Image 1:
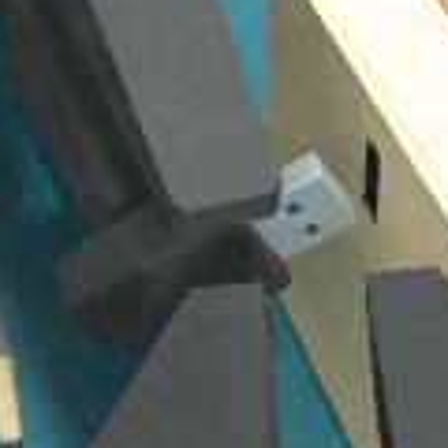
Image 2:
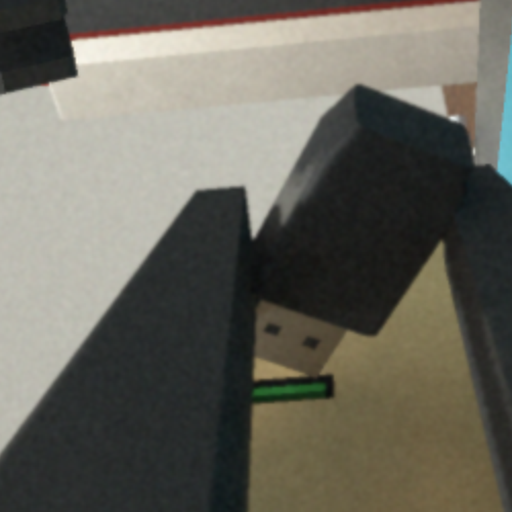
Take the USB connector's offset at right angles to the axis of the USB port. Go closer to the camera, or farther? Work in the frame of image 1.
Farther.

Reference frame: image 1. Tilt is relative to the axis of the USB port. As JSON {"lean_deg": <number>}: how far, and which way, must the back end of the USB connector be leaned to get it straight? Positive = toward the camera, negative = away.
{"lean_deg": 29}

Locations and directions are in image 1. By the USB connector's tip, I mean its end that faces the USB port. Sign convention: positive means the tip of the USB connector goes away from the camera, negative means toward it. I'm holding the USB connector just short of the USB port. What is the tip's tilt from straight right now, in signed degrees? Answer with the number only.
-29

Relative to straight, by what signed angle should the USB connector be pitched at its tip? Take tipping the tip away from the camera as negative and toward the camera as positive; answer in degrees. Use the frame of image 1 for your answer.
-29°

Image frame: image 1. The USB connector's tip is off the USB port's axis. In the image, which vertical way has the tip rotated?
Up

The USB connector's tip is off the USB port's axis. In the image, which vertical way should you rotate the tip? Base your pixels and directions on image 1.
Down

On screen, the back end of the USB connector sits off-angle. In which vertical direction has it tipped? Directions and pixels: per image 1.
Down
